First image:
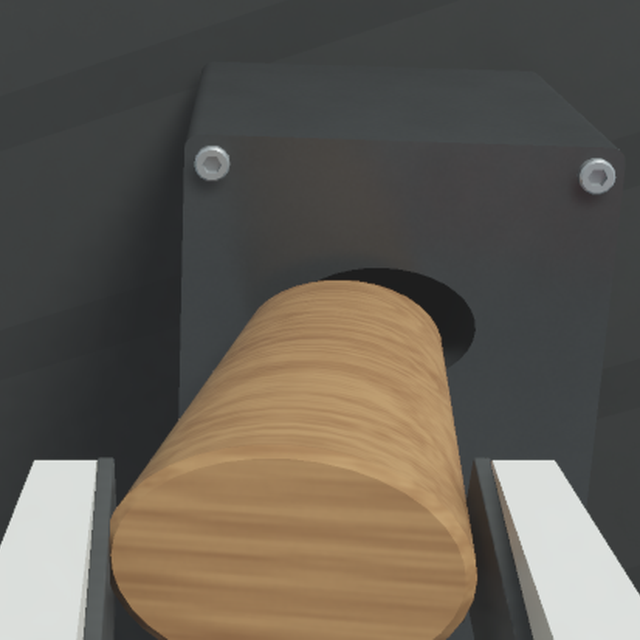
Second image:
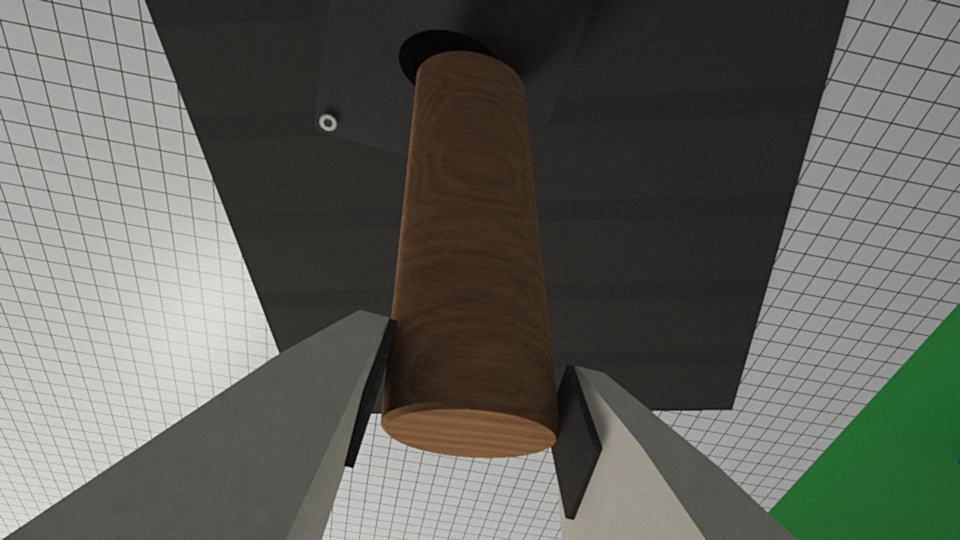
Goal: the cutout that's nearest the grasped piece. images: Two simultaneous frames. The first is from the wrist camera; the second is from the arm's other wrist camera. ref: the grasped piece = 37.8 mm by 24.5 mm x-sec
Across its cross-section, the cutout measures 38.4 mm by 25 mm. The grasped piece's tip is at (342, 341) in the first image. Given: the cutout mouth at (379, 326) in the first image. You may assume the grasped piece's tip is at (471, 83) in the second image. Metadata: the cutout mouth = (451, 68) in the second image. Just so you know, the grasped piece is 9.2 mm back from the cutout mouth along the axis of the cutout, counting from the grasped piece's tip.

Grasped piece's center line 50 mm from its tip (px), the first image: (328, 397)
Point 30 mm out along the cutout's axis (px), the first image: (393, 387)
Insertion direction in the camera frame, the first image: [0.05, -0.27, 0.96]
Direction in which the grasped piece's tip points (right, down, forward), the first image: [0.15, -0.07, 0.99]
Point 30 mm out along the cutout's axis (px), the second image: (443, 98)
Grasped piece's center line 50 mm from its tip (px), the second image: (471, 179)
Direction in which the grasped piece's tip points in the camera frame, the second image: [-0.01, -0.76, 0.64]
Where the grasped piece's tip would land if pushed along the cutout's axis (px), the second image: (472, 74)
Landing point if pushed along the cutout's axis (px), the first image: (339, 324)
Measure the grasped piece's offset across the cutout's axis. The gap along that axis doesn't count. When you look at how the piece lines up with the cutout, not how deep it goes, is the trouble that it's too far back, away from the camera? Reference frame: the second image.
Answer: Yes
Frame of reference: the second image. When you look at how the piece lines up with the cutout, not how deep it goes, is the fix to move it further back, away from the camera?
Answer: No
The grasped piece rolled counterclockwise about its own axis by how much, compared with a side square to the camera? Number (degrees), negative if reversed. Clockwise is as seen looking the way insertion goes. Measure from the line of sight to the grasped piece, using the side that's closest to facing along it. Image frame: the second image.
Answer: -14.4
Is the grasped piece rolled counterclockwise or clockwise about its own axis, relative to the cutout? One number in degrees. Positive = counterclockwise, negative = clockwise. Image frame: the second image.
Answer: 1.2
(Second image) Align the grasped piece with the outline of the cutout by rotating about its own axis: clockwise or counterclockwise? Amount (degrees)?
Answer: Clockwise, 1.2 degrees
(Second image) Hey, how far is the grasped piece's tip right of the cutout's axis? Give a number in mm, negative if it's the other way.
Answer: 7.9
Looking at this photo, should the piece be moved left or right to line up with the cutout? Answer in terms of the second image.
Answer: It should be moved left.
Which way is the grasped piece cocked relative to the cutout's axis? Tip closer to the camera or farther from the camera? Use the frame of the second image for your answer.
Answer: Closer
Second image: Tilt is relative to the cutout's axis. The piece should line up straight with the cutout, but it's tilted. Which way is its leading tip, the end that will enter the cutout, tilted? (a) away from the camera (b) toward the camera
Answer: b
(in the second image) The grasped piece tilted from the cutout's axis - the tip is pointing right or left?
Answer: Left
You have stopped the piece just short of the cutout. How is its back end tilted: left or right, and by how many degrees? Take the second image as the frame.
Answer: Right, 5.7°
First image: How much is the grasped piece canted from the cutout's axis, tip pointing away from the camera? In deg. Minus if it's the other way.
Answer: 12.7
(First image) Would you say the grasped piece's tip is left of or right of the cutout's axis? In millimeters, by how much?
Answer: Left, 7.6 mm
